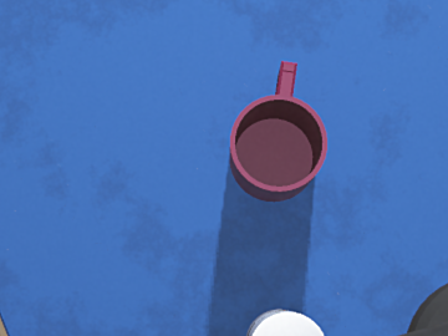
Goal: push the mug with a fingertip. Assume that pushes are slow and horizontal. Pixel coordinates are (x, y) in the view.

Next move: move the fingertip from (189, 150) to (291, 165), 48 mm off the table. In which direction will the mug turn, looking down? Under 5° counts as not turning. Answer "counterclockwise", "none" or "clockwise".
counterclockwise
